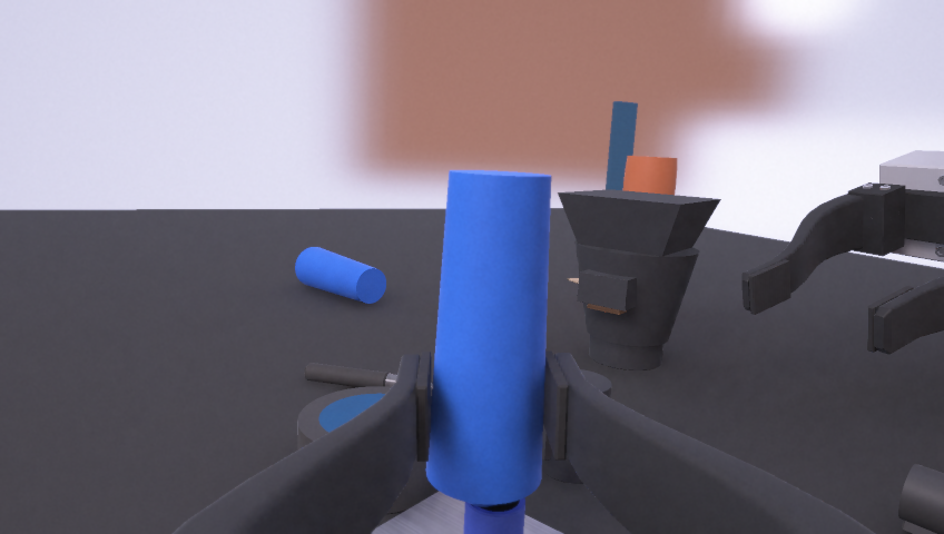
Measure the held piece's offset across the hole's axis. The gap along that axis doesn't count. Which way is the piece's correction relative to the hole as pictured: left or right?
Right
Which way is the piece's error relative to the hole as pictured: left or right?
Left
